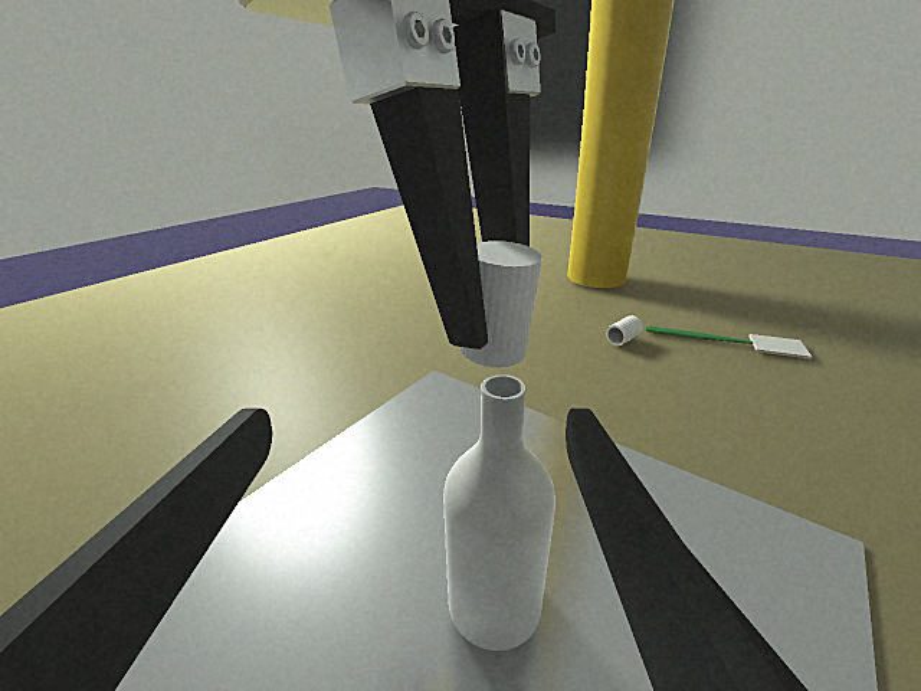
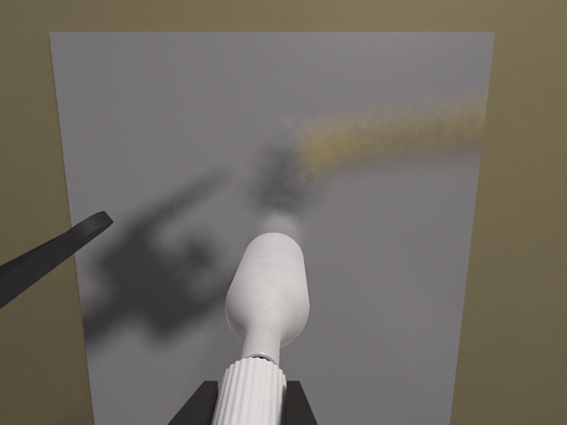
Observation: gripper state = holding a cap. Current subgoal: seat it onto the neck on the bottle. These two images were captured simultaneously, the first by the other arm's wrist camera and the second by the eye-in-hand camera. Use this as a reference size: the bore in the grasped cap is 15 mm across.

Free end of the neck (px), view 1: (503, 386)
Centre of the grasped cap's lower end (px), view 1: (492, 349)
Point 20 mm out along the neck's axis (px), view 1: (505, 327)
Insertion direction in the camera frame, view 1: [0.01, 0.88, 0.48]
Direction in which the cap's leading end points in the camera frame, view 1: [-0.07, 0.85, 0.52]
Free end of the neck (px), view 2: (258, 371)
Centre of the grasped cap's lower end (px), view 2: (254, 384)
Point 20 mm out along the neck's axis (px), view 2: (251, 418)
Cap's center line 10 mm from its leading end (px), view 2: (251, 413)
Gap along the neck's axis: 11.7 mm
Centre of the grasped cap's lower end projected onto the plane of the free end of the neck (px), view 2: (257, 360)
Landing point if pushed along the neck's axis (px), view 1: (491, 382)
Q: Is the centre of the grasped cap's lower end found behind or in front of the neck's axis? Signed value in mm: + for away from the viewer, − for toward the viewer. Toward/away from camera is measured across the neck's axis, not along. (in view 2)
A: -4.1
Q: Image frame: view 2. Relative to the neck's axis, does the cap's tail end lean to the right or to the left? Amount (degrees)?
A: 1° right
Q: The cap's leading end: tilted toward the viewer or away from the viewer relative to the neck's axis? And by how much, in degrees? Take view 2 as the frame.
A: 5° toward
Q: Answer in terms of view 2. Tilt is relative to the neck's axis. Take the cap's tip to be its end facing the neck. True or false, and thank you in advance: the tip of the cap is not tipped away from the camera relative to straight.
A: True
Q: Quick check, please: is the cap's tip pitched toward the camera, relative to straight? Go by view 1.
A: No
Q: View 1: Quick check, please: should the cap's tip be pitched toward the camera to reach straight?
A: Yes
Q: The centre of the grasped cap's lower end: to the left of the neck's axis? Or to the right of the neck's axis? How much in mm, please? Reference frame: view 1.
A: 3.6 mm left
